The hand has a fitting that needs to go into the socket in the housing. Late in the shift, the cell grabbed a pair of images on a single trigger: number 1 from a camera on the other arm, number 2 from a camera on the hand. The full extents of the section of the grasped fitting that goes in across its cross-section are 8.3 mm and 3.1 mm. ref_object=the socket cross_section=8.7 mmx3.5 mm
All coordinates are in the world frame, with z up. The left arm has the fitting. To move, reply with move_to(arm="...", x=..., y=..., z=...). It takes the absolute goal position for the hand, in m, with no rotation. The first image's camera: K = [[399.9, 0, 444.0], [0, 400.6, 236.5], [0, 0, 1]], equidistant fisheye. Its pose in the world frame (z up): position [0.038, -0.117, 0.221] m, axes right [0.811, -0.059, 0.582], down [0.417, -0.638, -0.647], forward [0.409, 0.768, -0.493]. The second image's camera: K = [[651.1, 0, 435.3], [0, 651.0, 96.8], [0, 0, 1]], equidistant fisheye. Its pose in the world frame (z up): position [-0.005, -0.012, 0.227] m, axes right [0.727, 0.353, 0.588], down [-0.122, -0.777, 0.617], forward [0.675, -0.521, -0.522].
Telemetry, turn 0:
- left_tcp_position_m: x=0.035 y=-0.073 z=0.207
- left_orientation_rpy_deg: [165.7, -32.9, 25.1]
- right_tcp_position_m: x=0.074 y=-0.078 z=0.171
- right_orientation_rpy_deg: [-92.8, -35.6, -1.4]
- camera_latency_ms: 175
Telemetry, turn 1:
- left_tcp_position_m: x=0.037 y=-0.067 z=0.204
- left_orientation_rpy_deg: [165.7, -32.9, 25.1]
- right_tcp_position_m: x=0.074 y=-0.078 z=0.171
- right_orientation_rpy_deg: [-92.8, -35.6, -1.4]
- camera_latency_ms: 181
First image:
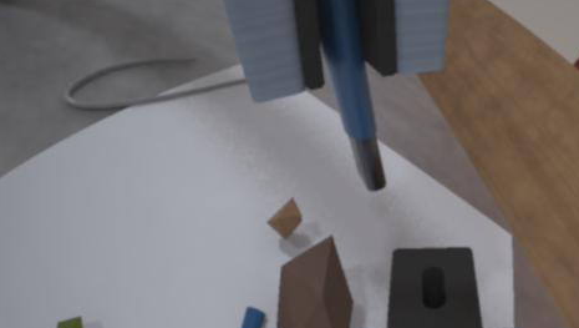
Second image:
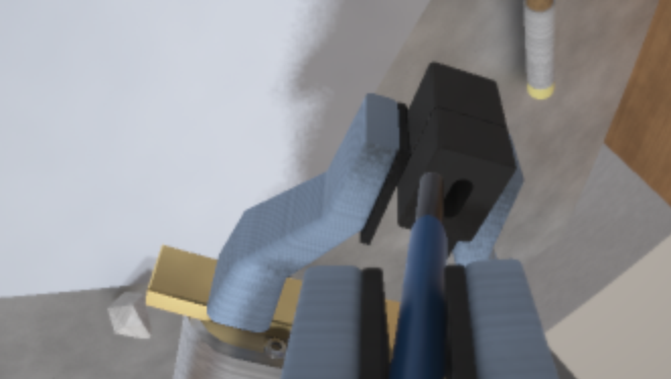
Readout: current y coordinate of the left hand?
-0.067 m
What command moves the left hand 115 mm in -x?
move_to(arm="left", x=-0.078, y=-0.067, z=0.204)
